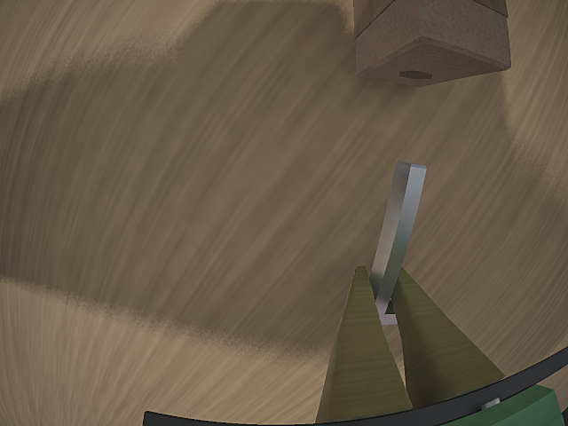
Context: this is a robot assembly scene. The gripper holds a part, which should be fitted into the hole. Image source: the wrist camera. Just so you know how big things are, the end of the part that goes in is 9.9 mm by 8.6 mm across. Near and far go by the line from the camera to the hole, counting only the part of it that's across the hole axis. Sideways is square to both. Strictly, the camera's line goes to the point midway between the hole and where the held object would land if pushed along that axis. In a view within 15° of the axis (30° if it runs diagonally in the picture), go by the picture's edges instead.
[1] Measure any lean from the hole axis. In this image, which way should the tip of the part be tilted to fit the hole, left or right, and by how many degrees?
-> Left, 6 degrees

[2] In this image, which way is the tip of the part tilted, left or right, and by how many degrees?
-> Right, 6 degrees
